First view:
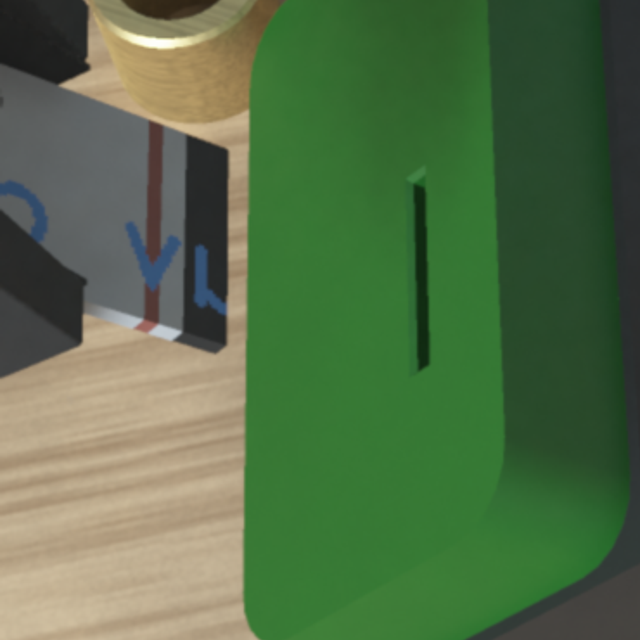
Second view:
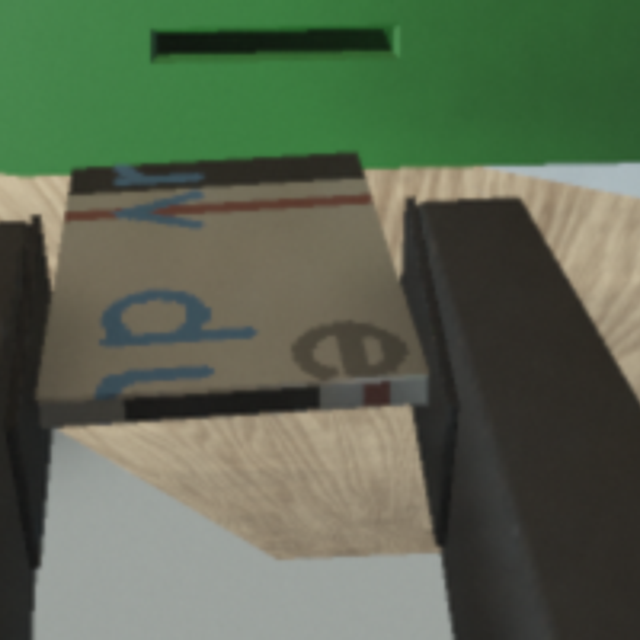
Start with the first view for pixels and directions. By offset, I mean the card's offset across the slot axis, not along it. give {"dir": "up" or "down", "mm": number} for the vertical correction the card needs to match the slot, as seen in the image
{"dir": "up", "mm": 4.8}

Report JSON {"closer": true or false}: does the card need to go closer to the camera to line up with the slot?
{"closer": false}

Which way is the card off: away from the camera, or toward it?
toward

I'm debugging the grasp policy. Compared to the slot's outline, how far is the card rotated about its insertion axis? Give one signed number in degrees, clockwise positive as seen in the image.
-2°
